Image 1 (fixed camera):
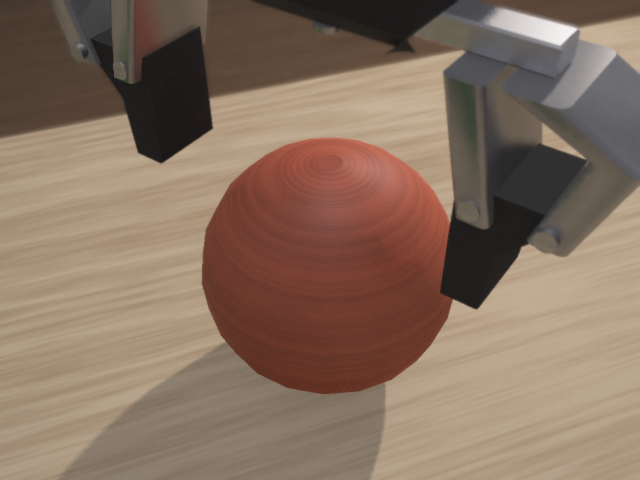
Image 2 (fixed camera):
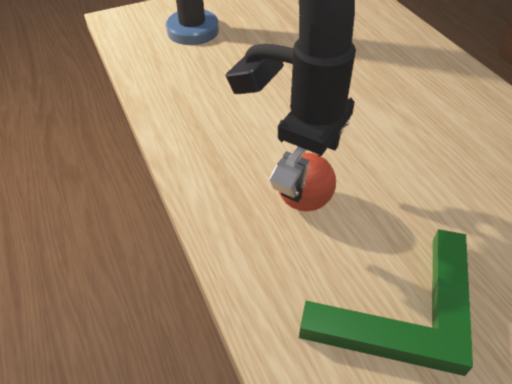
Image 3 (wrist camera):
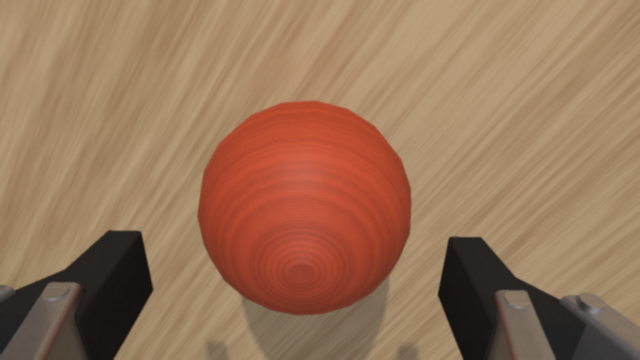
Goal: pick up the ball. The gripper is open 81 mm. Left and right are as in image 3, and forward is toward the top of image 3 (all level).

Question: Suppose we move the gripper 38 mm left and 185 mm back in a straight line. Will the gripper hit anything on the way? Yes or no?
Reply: No
